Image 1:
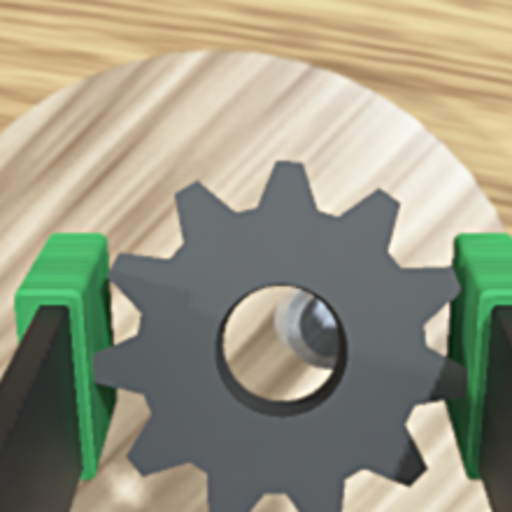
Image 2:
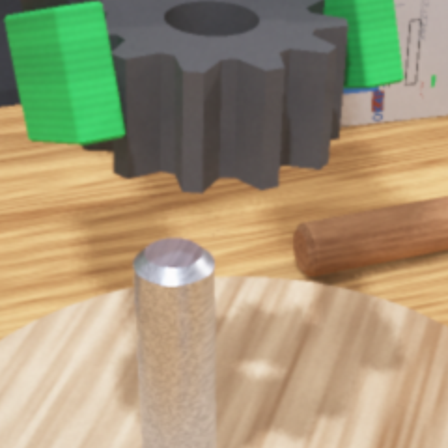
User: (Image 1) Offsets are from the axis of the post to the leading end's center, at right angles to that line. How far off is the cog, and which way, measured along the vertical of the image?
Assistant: 2.1 mm toward the bottom
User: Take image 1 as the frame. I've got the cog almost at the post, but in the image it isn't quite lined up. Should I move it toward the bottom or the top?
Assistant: top
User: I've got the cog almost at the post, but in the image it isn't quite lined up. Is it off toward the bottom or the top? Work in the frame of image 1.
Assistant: bottom
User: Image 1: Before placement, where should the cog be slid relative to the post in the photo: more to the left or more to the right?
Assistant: It should be slid more to the right.
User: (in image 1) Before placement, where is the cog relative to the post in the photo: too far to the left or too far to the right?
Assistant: It's too far to the left.
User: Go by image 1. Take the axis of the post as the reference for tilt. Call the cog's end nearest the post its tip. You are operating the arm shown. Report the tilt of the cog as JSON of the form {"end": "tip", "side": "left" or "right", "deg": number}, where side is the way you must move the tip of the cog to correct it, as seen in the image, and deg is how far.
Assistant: {"end": "tip", "side": "left", "deg": 2}
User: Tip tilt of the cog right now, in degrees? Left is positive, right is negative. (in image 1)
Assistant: -2°
